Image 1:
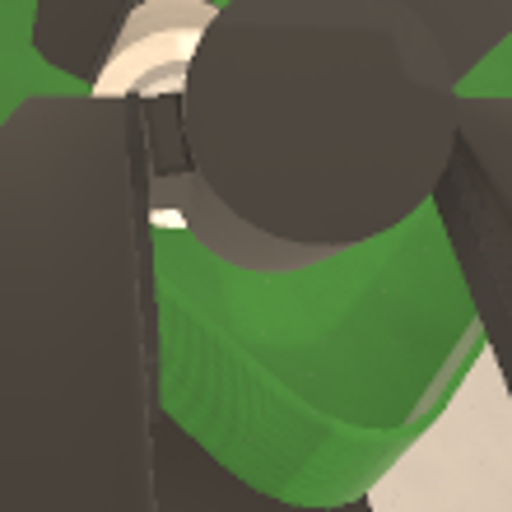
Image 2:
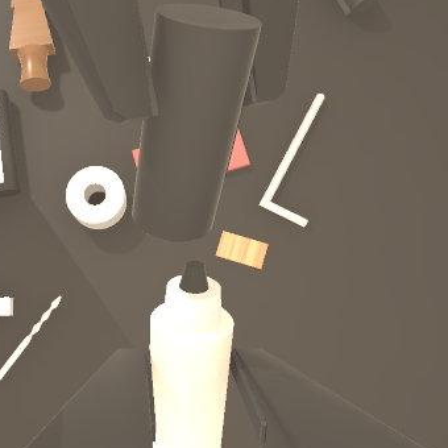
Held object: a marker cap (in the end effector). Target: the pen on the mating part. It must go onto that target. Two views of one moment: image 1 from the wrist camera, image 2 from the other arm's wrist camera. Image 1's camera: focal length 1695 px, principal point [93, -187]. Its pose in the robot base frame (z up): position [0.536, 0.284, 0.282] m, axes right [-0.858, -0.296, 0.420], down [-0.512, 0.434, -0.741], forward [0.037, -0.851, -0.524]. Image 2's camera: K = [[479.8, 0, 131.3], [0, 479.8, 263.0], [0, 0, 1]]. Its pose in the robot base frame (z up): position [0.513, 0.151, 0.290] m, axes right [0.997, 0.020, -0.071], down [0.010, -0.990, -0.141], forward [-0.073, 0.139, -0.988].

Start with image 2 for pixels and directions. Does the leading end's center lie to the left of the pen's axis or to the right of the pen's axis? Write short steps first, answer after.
Leading end at [172, 218], pen at [195, 264]
Gap along the axis ≈ 11.9 mm
Pushed straight on, it lands at [170, 270]
Its miss has a component of 24.7 px left
Scale that way ≈ 4.61 px/mm
Offset = 24.7 / 4.61 = 5.4 mm
Answer: Left
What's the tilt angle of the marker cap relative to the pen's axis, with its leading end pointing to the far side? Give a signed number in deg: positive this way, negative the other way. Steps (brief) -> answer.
If it were straight, the marker cap would be seen about 70° from end-on
It's seen about 58° from end-on
Its back end leans 70 - 58 = 12° to the near side, so its leading end points to the far side
Answer: 12
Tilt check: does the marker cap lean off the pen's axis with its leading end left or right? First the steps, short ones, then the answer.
Leading end at [172, 218]
30 mm back along its center line: [199, 67]
If it were straight, that would be at [178, 59]
The difference has a component of 21.8 px right
At about 5.85 px/mm, that's 21.8 / 5.85 = 3.7 mm
Its back end leans asin(3.7 / 30) = 7° that way, so its leading end points left
Answer: Left
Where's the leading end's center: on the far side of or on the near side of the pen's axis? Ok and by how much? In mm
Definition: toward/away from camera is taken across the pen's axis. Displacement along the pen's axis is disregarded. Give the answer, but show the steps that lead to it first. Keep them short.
Leading end at [172, 218], pen at [195, 264]
Gap along the axis ≈ 11.9 mm
Pushed straight on, it lands at [170, 270]
Its miss has a component of 7.5 px to the near side
Scale that way ≈ 1.98 px/mm
Offset = 7.5 / 1.98 = 3.8 mm
Answer: Near side, 3.8 mm
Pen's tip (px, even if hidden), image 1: [187, 149]
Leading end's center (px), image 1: [269, 168]
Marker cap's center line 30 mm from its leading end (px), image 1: [306, 121]
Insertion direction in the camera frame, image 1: [0.04, 0.06, 1.00]
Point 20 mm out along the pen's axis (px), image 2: [200, 175]
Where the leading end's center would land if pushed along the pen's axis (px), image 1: [260, 148]
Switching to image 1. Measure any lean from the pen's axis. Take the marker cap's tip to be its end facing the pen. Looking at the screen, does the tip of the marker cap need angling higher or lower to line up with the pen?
Higher
